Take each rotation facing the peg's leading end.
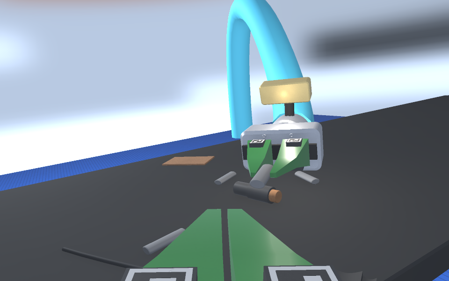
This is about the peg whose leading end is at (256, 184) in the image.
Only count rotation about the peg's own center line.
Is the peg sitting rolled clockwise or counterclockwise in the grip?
Clockwise
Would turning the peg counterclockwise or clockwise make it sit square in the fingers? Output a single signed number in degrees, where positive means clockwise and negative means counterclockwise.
-9
